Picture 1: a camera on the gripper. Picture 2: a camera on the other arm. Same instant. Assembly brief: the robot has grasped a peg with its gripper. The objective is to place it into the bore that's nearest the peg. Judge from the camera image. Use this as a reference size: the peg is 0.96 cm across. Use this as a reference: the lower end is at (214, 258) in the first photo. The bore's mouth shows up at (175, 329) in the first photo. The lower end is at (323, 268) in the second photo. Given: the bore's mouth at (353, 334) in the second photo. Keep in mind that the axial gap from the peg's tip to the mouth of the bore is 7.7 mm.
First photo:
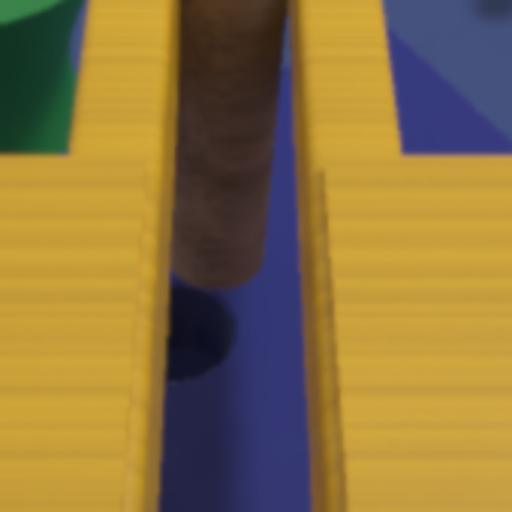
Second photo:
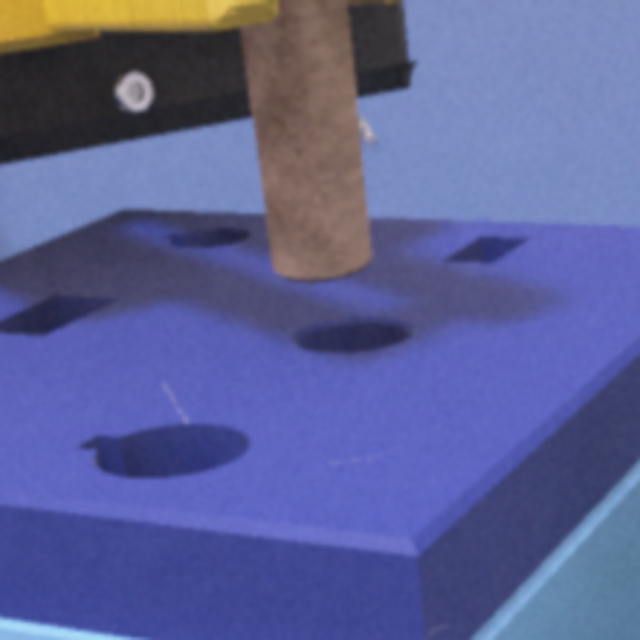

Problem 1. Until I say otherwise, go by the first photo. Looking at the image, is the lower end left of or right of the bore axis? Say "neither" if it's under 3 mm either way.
right

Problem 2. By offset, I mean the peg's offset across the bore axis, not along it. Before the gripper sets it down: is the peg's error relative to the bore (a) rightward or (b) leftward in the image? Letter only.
a

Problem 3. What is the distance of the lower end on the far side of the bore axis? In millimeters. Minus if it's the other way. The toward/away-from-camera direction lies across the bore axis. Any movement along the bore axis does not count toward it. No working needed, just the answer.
1.8

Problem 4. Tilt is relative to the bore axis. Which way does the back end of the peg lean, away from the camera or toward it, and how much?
Away from the camera, 3 degrees.
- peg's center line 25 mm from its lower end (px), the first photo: (230, 47)
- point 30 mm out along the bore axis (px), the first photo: (168, 95)
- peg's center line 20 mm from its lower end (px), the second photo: (297, 46)
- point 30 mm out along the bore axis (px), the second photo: (325, 8)
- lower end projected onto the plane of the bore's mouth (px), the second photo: (330, 347)
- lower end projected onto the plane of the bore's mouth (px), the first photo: (215, 313)
